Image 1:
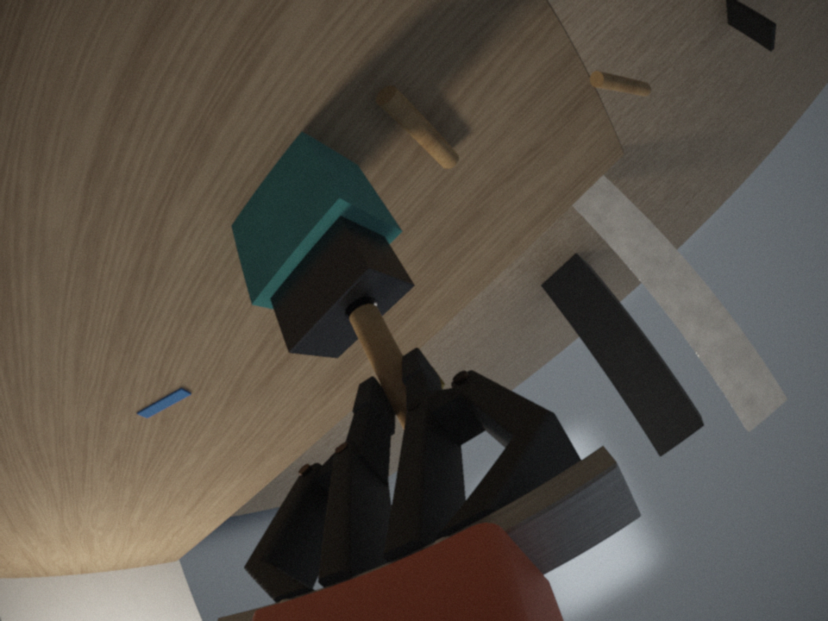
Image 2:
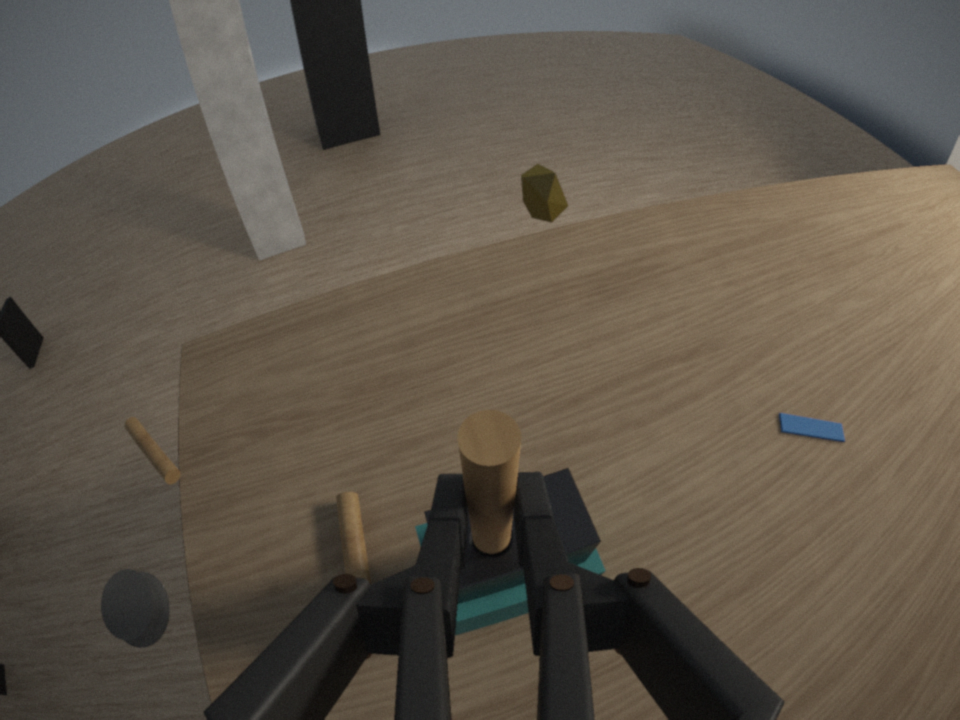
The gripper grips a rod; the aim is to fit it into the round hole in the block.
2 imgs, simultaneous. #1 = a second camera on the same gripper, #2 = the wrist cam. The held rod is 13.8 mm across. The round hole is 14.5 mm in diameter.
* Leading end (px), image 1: [363, 314]
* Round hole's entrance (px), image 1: [360, 308]
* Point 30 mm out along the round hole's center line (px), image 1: [388, 362]
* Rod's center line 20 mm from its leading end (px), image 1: [381, 349]
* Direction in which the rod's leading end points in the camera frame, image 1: [-0.45, -0.76, 0.47]
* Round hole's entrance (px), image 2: [491, 537]
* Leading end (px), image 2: [491, 535]
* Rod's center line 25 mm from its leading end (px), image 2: [490, 513]
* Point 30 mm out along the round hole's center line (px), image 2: [490, 511]
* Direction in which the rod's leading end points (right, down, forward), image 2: [0.03, 0.61, 0.79]
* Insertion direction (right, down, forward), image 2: [0.03, 0.62, 0.79]
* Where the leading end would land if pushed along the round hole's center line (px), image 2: [491, 537]
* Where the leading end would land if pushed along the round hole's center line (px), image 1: [360, 308]
